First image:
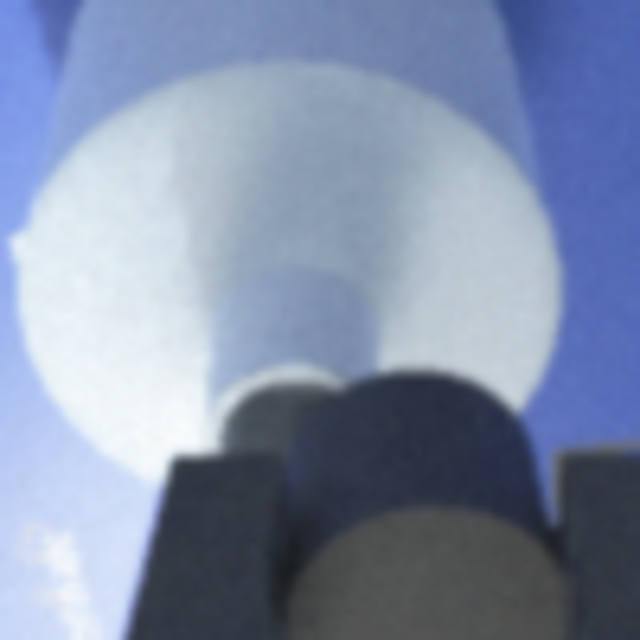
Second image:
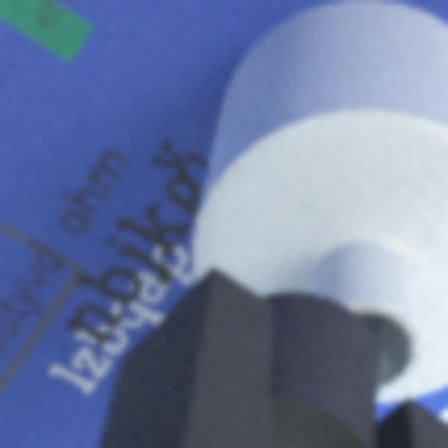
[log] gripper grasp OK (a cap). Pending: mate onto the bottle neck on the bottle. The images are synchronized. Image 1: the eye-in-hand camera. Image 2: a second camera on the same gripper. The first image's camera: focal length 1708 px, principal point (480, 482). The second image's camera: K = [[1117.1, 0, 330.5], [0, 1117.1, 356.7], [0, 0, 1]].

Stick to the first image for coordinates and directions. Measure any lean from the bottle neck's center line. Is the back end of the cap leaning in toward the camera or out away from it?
toward
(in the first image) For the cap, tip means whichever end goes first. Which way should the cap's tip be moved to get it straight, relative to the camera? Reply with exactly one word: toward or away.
toward
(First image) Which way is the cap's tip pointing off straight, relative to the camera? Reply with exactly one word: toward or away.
away
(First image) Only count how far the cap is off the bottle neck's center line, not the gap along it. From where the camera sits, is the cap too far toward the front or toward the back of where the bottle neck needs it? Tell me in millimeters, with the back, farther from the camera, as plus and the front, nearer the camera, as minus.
-2 mm
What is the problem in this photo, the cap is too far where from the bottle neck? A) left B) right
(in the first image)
B
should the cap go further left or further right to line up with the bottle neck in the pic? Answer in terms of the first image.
further left
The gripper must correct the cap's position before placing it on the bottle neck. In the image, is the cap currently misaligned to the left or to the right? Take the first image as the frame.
To the right
